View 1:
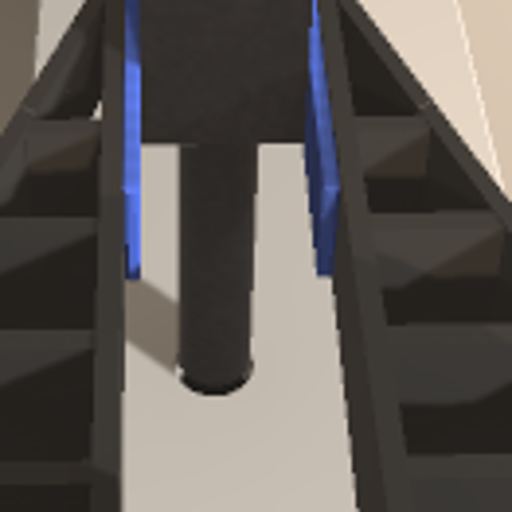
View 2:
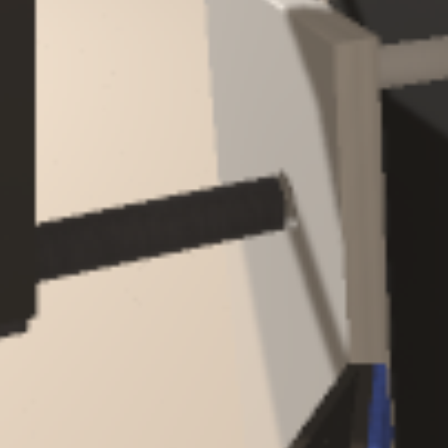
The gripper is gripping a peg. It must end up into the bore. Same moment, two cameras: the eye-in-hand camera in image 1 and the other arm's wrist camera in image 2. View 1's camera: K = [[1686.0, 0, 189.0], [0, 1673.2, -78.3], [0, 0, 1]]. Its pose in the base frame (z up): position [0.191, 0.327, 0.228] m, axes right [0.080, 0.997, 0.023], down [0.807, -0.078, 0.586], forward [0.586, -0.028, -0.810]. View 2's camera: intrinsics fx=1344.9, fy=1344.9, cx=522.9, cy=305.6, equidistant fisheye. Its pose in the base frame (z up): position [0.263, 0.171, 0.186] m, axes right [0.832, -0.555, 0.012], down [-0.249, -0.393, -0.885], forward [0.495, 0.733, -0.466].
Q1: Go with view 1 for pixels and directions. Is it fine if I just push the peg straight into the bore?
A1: Yes. It's lined up and straight, so guide it straight in.
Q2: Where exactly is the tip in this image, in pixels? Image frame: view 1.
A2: (214, 356)
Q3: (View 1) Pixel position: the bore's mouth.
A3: (213, 364)
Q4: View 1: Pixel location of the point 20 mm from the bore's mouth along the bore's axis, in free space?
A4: (216, 225)
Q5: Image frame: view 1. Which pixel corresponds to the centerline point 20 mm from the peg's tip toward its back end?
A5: (217, 216)
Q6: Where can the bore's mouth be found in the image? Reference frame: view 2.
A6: (286, 201)
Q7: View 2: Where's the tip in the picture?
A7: (277, 202)
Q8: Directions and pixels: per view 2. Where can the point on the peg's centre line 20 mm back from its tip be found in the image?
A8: (129, 233)
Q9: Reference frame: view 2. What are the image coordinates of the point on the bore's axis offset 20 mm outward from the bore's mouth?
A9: (139, 231)
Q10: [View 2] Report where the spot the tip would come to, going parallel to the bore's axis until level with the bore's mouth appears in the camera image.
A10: (286, 201)
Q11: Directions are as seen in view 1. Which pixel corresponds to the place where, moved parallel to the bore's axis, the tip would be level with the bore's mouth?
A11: (213, 364)
